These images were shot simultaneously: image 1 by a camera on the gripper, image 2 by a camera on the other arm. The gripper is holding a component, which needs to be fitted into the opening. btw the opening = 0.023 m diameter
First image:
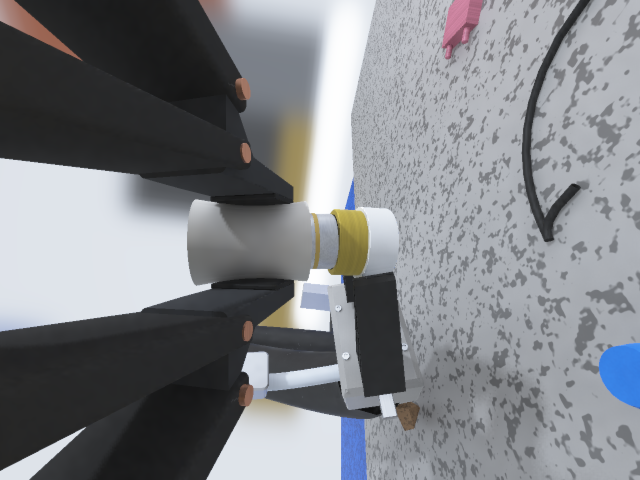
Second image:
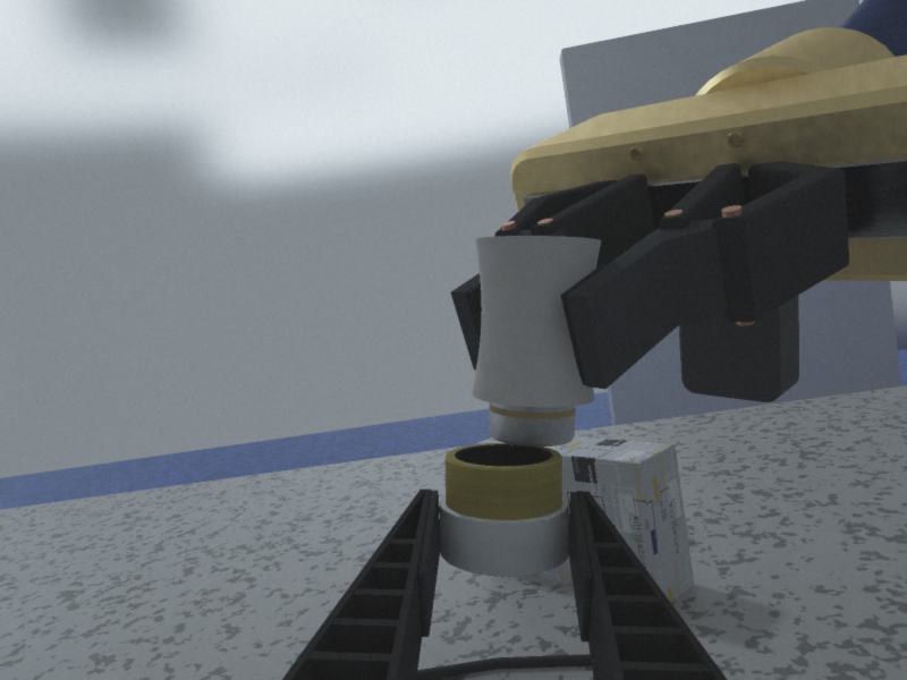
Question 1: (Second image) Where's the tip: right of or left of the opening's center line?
right
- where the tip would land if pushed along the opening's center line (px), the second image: (531, 447)
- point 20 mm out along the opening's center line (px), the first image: (285, 240)
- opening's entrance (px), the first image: (331, 241)
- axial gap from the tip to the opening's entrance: 2.7 mm

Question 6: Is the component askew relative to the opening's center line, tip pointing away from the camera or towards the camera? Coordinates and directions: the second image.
away

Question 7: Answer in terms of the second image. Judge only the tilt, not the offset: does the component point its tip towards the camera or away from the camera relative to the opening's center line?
away

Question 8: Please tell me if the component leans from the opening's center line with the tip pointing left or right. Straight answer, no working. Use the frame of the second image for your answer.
left

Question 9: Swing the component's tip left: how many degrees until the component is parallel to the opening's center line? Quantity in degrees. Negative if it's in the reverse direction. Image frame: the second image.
-2.2
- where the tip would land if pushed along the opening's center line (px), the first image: (338, 241)
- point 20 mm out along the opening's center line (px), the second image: (502, 373)
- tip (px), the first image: (331, 241)
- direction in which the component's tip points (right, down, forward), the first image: [0.98, -0.01, 0.19]

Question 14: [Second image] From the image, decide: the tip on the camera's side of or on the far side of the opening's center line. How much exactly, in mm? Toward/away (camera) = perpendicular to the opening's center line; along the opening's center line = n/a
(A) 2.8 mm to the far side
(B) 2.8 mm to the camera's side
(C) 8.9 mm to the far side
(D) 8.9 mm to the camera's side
C

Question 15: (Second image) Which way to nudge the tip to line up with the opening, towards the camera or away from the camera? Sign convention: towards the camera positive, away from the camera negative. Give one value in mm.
8.9
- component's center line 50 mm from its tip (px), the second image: (537, 241)
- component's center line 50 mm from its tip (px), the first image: (198, 242)
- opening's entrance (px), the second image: (503, 454)
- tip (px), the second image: (531, 436)
